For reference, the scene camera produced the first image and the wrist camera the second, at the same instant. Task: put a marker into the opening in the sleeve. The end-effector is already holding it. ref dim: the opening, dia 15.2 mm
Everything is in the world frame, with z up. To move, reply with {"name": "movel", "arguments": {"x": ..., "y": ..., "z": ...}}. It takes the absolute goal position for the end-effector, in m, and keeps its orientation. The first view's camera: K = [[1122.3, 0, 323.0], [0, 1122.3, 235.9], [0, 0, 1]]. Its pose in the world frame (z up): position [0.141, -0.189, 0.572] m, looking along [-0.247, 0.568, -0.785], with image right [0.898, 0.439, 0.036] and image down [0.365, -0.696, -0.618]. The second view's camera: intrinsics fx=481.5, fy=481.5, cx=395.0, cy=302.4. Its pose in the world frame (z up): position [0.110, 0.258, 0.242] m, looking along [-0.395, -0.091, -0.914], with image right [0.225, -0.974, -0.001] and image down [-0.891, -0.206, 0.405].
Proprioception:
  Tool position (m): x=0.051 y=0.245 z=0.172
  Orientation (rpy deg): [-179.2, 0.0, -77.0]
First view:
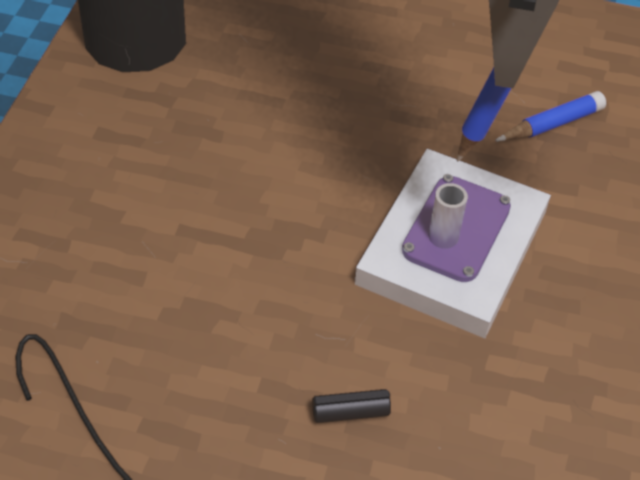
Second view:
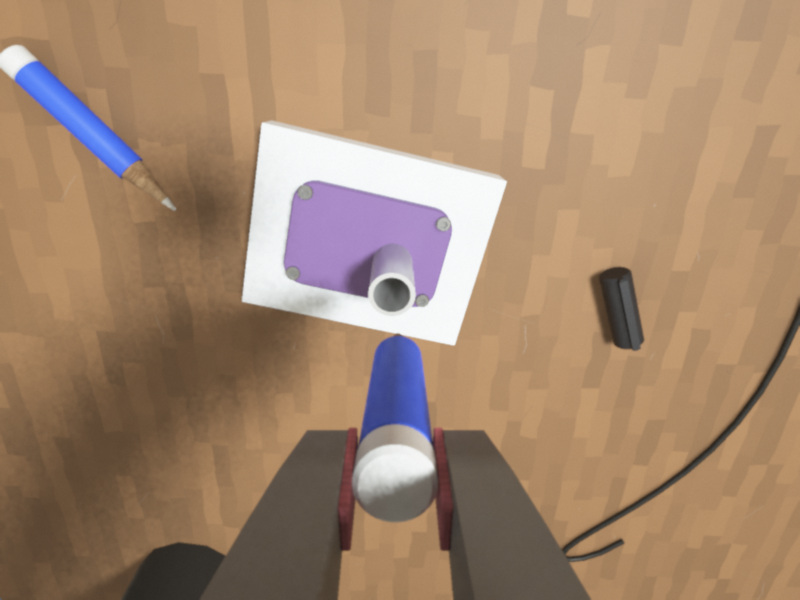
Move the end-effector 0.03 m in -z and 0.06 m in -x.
{"name": "movel", "arguments": {"x": -0.009, "y": 0.245, "z": 0.142}}
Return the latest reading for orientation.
[-179.2, 0.0, -77.0]
